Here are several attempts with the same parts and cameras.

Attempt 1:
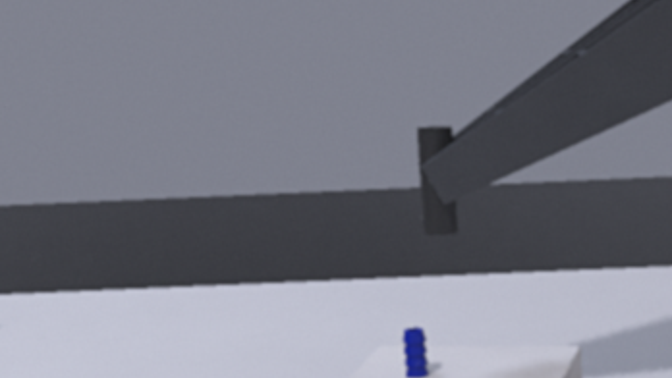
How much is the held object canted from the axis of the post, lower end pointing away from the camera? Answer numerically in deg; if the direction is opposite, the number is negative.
-6
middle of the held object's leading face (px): (440, 233)
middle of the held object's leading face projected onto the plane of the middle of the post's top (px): (447, 325)

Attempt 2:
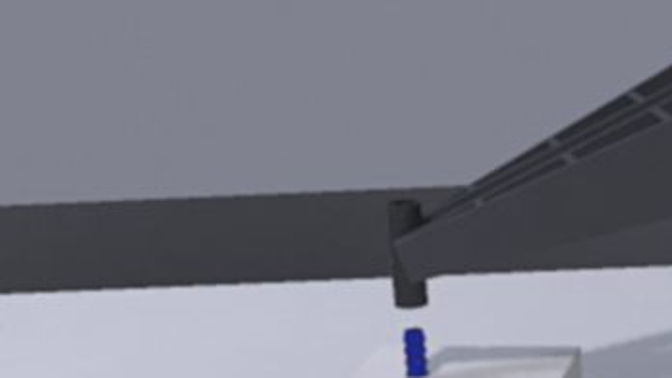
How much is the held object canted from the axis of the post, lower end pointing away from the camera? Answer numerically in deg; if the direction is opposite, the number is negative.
0
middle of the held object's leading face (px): (411, 305)
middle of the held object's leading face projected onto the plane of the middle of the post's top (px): (413, 329)

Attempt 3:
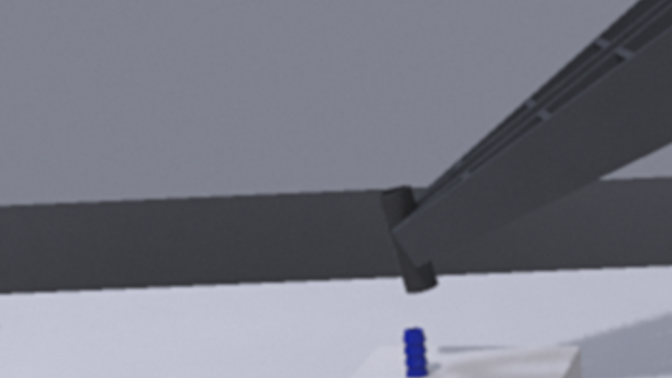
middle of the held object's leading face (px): (422, 288)
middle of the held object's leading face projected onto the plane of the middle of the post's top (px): (425, 320)

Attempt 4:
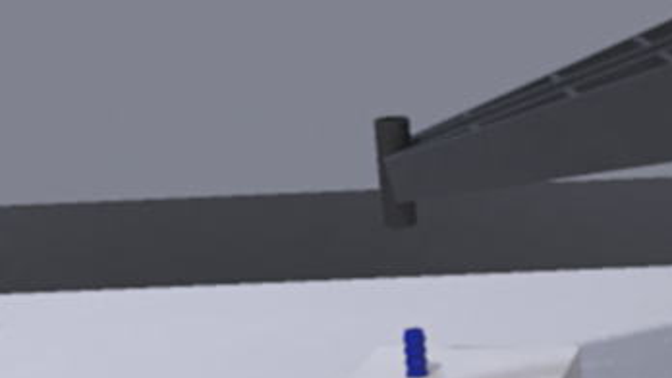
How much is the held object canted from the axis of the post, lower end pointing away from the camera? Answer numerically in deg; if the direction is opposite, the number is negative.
2
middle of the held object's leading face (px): (400, 225)
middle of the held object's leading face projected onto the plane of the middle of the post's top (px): (408, 330)

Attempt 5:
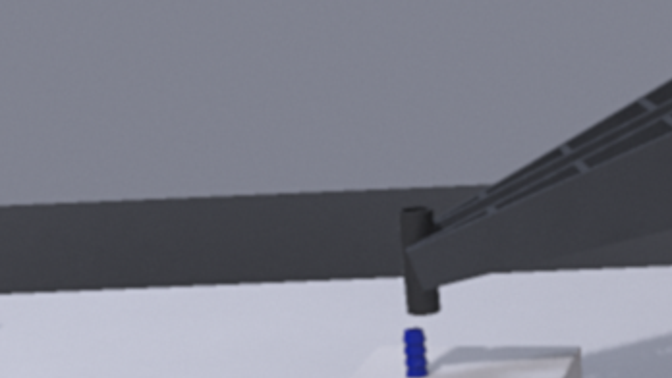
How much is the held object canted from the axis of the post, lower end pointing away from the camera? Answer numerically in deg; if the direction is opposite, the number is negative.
0
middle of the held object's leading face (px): (424, 312)
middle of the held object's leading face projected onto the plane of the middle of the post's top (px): (425, 328)

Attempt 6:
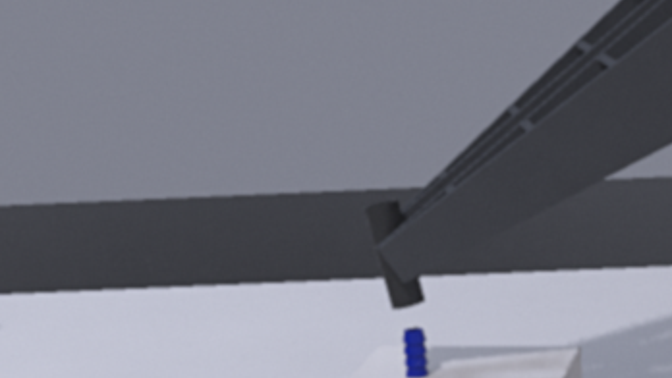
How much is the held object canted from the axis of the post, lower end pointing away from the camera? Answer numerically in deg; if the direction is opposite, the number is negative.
-7
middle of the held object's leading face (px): (408, 305)
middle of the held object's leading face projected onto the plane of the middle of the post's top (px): (410, 328)

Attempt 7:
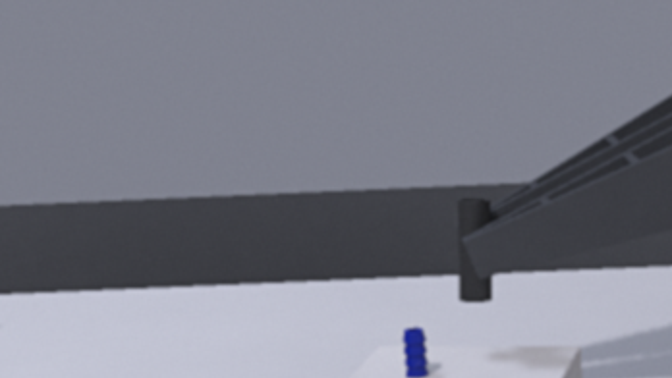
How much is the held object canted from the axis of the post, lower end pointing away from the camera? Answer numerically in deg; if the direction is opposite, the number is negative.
-5
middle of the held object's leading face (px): (475, 300)
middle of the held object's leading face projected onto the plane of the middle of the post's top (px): (476, 310)
